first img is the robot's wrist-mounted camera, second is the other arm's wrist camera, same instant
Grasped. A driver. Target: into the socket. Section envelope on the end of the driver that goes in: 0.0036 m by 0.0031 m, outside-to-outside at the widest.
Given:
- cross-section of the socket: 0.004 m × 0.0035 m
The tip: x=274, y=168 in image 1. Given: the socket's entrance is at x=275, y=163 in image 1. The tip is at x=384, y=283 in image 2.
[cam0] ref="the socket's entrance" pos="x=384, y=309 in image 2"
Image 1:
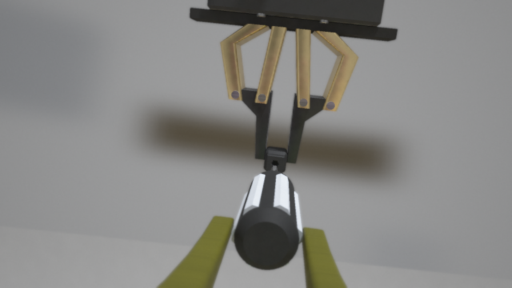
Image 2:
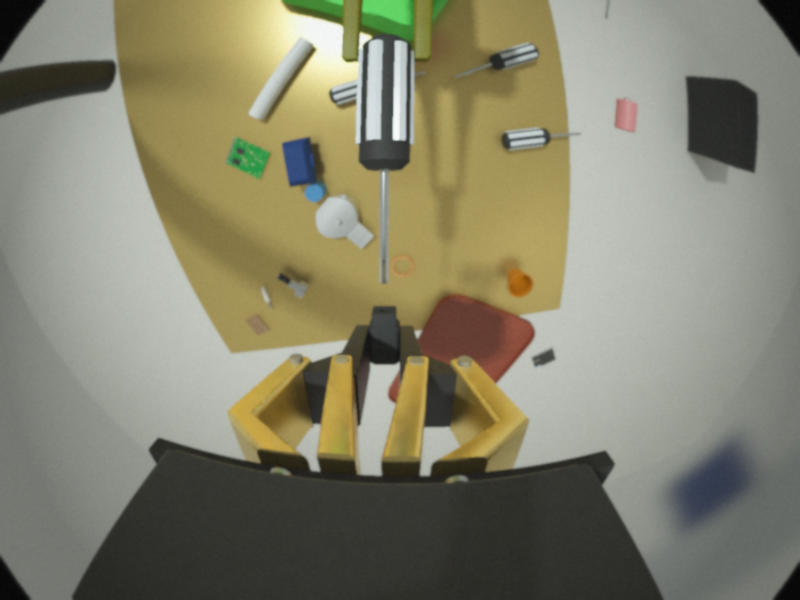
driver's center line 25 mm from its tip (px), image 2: x=384, y=220
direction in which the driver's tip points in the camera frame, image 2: [-0.01, 0.93, 0.37]
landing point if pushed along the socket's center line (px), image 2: x=384, y=309
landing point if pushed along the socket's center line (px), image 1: x=275, y=164
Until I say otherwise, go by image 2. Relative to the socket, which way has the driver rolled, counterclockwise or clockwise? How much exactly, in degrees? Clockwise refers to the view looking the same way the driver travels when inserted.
Unclear from this view: somewhere between 11° clockwise and 27° counterclockwise. I'd look again from closer, or from another side.
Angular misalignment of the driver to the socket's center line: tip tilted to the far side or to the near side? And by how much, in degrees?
0°
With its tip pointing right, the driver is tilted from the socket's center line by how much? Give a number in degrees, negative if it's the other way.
0
